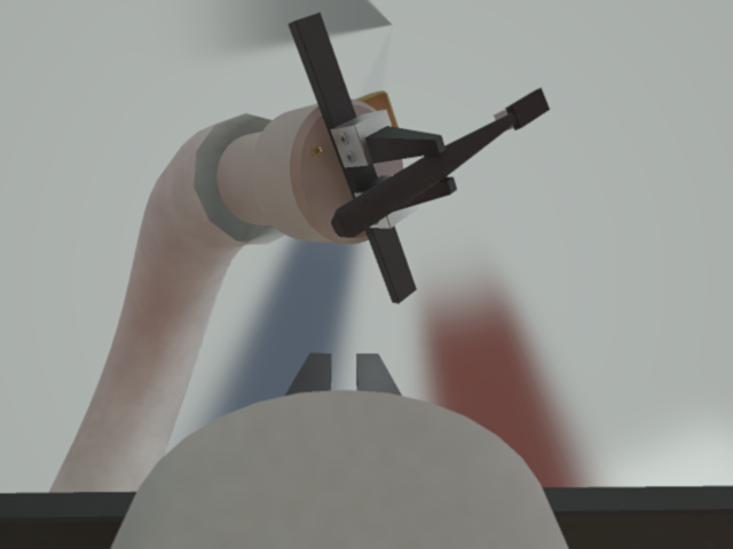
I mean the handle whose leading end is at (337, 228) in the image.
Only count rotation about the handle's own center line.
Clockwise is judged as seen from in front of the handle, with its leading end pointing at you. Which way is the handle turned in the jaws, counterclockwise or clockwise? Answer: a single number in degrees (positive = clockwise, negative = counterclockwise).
-12
